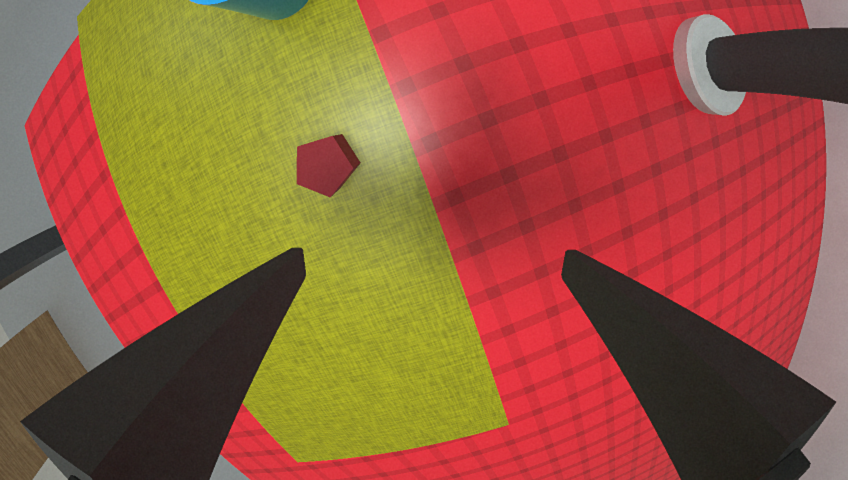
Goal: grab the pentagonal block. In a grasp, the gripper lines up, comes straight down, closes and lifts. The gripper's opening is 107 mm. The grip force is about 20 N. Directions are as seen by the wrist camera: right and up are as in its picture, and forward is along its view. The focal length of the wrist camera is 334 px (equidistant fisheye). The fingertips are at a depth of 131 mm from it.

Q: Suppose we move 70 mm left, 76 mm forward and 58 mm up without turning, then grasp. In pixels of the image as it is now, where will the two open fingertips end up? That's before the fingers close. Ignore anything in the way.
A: (252, 167) and (406, 163)

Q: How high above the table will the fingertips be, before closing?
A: 17 mm

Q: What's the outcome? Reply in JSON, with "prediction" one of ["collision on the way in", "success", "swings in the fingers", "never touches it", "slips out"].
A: {"prediction": "success"}

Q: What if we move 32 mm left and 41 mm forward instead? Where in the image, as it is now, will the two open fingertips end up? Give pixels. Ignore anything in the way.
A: (276, 256) and (474, 258)

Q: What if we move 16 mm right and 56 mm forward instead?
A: (366, 255) and (550, 256)

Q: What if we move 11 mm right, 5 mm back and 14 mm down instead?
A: (327, 298) and (590, 296)

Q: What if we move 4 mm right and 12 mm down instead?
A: (313, 291) and (569, 291)

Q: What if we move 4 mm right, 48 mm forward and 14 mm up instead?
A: (342, 230) and (535, 232)

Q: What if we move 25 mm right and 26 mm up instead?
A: (364, 197) and (611, 204)

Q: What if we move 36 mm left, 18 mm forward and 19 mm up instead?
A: (251, 218) and (474, 219)

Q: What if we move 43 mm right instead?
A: (410, 262) and (642, 260)
